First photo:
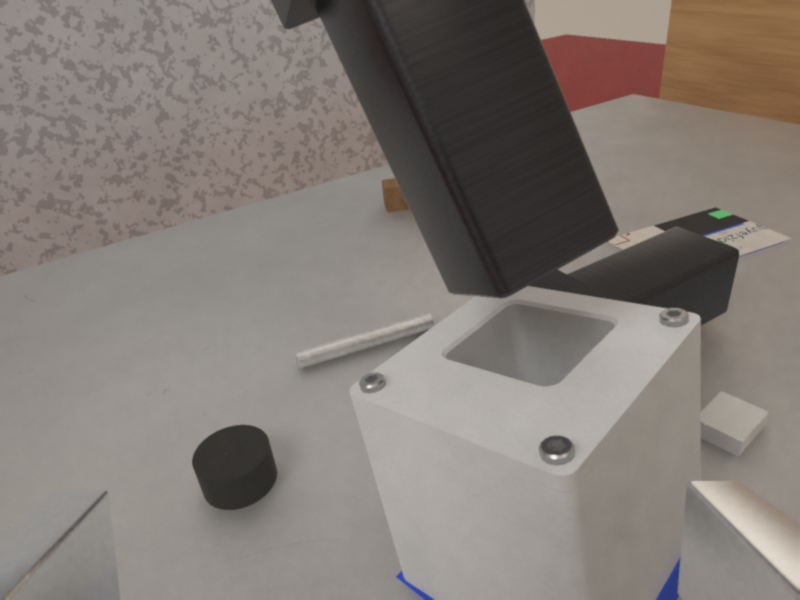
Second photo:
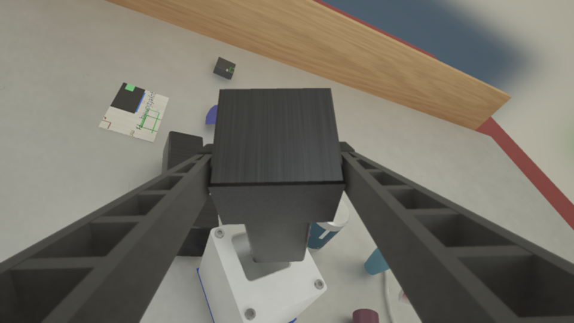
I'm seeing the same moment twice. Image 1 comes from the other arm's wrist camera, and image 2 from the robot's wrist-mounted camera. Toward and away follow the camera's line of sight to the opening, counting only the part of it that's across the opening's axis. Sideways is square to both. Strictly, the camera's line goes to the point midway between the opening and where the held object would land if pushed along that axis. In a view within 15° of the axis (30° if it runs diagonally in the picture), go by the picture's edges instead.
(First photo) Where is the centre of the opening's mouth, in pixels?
(528, 337)
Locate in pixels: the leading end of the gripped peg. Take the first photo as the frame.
(529, 267)
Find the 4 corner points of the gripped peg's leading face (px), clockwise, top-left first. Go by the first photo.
(452, 294), (547, 242), (619, 234), (505, 298)
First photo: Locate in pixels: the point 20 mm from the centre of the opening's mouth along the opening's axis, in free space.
(519, 270)
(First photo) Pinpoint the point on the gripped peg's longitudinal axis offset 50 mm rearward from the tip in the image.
(444, 74)
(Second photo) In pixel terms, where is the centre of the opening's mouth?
(261, 251)
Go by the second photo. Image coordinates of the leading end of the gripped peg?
(278, 237)
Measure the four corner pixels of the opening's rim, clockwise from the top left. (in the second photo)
(230, 236), (272, 224), (291, 265), (248, 281)
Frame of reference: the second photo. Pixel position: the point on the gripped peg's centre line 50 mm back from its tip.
(277, 204)
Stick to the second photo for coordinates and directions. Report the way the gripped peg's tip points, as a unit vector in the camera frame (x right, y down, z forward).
[-0.02, 0.56, 0.83]
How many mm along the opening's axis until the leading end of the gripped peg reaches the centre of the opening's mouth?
22.7 mm
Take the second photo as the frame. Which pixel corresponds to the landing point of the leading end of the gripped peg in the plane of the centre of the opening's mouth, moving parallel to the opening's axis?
(268, 252)
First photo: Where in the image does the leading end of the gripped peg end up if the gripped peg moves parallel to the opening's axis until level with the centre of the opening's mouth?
(539, 346)
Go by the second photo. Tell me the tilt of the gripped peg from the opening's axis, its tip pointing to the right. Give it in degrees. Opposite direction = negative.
11.7
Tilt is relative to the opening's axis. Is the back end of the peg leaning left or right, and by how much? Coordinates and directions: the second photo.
Left, 11.7°
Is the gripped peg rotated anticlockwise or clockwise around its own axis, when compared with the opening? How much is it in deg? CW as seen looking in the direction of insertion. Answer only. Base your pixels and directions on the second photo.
clockwise, 23.8°
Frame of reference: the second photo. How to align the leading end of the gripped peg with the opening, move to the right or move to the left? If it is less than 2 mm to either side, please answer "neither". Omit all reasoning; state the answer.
left
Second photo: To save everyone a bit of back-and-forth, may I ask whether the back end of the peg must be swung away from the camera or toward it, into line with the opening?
Away
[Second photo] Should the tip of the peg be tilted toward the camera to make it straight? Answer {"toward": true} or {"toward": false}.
{"toward": true}
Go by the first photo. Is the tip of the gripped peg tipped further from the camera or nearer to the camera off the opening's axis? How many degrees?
nearer, 11.9°
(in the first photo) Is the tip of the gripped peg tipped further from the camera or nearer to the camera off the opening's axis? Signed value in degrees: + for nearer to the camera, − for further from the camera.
11.9
